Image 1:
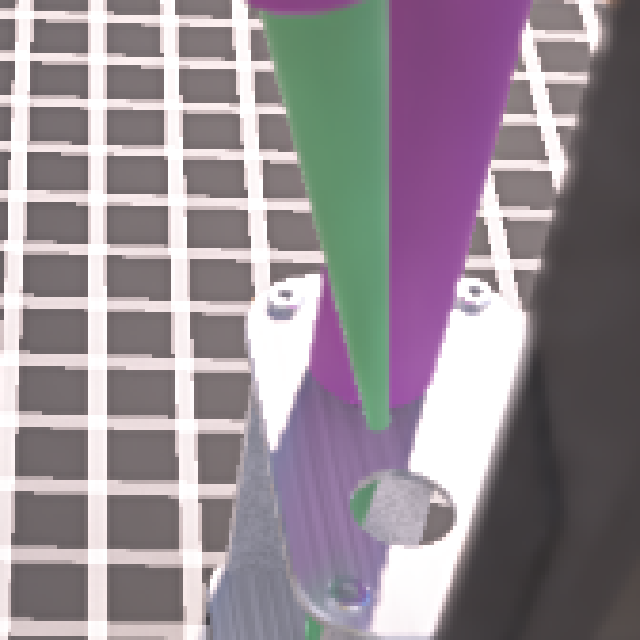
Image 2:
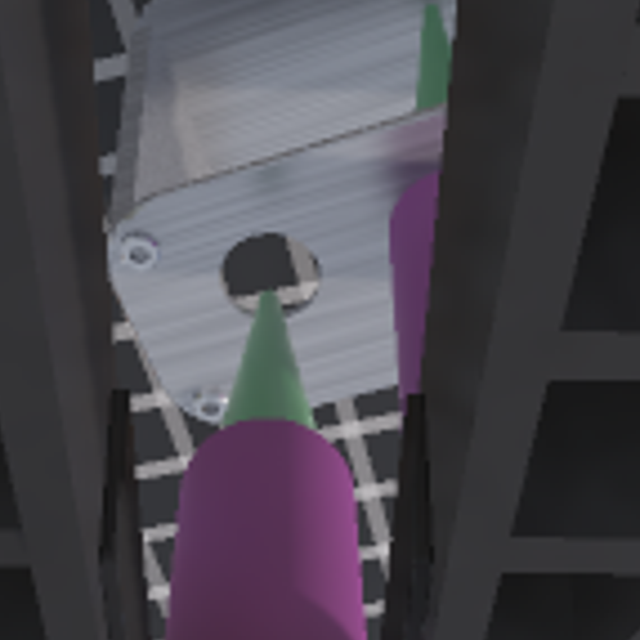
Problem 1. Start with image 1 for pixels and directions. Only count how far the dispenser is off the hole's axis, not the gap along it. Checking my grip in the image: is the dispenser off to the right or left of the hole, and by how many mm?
Left, 4.9 mm
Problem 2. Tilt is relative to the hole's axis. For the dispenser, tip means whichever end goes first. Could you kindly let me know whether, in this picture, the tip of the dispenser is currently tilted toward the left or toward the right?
The tip is tilted toward the right.
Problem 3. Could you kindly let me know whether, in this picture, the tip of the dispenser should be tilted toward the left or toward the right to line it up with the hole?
The tip should be tilted toward the left.
